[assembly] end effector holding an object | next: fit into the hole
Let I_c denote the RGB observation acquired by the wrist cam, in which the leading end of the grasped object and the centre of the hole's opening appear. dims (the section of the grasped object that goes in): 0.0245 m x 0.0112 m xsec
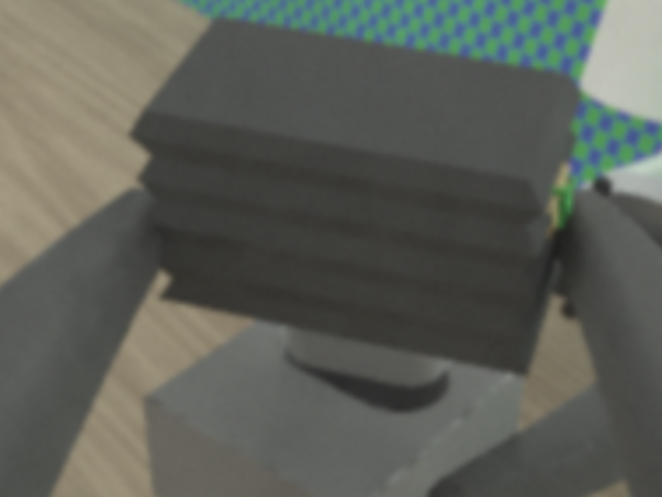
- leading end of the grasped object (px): [367, 349]
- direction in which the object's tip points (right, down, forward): [-0.02, 0.74, 0.67]
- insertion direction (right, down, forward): [-0.05, 0.83, 0.56]
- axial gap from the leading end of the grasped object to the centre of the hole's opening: 4 mm
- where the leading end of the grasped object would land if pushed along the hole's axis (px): [366, 371]
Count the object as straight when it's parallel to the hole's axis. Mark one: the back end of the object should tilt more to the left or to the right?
right
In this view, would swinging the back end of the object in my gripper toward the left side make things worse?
Yes
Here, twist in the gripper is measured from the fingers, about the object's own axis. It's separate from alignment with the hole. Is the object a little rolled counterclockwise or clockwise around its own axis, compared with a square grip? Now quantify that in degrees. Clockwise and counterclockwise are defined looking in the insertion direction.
clockwise, 16 deg
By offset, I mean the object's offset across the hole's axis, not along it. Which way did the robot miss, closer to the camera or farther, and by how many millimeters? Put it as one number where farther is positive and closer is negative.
-2 mm
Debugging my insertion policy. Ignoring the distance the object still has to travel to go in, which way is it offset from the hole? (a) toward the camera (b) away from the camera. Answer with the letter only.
a
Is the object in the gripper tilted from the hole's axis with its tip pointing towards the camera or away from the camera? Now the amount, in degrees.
away, 8 deg
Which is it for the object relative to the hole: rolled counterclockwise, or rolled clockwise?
counterclockwise
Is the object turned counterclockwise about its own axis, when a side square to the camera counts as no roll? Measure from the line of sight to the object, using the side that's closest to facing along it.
no
